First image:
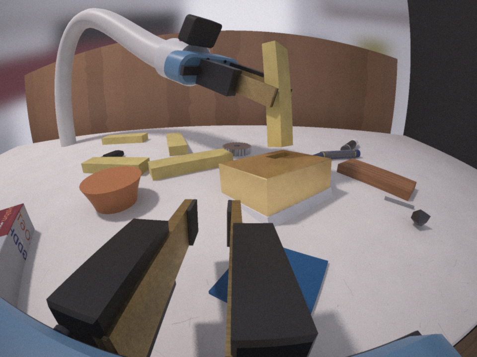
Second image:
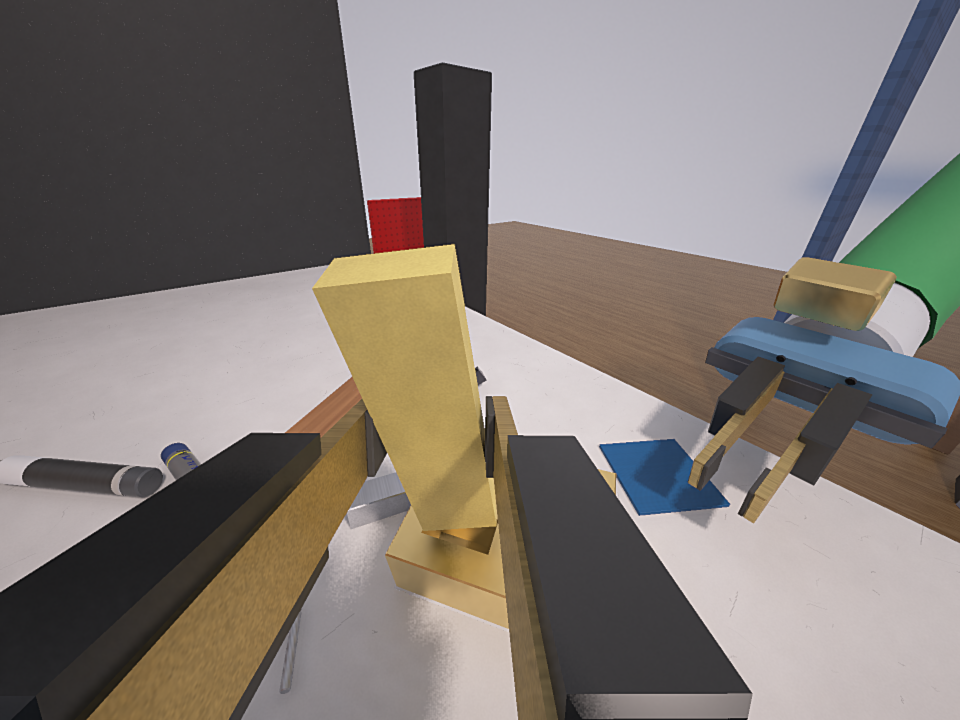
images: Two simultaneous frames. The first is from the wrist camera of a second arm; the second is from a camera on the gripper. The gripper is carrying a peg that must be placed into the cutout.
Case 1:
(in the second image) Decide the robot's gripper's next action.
Swing the peg's back end 6° right, pivoting on its tip. Turn it 19° clockwise, as seen from its back end. Move the peg 0.7 mm left and 1.3 mm toward the camera. Then guide it straight in.
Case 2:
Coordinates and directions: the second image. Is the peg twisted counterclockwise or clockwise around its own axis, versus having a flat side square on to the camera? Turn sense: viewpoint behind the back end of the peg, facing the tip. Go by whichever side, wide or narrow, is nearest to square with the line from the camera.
Clockwise
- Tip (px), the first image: (280, 146)
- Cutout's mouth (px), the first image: (280, 155)
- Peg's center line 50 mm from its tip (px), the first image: (279, 101)
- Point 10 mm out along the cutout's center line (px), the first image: (279, 146)
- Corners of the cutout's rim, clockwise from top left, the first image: (264, 156), (284, 152), (294, 154), (275, 158)
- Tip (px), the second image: (460, 510)
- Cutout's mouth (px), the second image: (460, 526)
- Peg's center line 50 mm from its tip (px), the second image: (439, 439)
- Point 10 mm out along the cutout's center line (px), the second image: (459, 514)
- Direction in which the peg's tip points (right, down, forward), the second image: [0.12, 0.77, 0.63]
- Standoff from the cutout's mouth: 10.9 mm
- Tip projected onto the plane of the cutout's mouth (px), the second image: (461, 523)
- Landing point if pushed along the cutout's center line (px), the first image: (281, 155)
